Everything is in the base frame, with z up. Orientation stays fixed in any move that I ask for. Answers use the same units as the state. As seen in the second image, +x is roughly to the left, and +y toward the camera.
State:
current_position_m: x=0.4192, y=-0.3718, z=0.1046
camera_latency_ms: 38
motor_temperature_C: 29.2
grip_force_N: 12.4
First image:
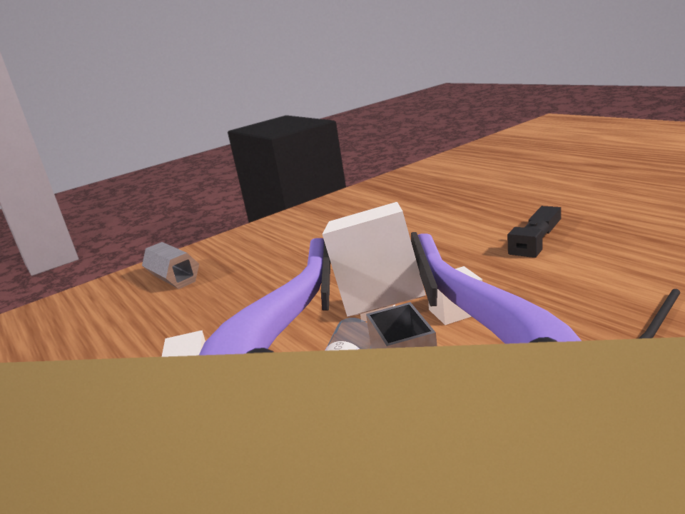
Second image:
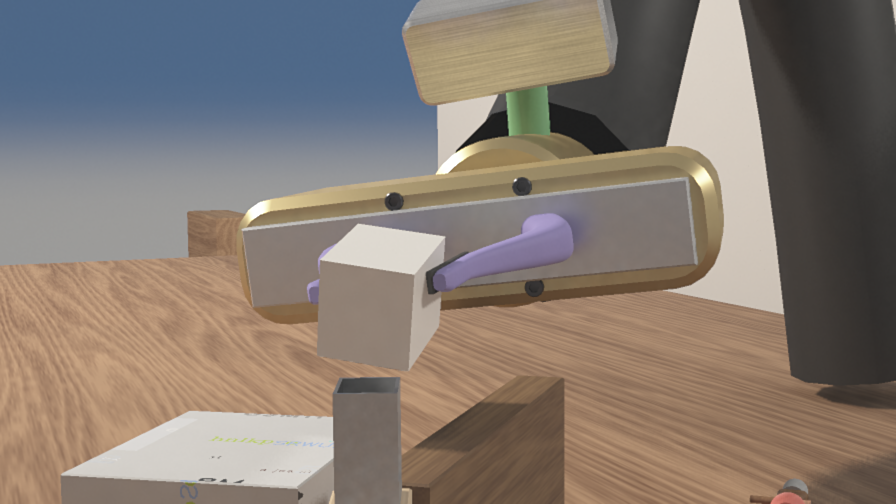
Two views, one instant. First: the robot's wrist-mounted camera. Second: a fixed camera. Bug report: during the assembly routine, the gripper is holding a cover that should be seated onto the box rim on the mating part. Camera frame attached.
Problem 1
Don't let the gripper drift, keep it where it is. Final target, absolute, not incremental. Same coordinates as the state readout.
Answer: x=0.4192, y=-0.3718, z=0.1046
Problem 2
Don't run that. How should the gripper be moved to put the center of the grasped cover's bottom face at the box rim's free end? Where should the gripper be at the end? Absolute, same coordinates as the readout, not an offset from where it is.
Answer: x=0.4219, y=-0.3720, z=0.0956
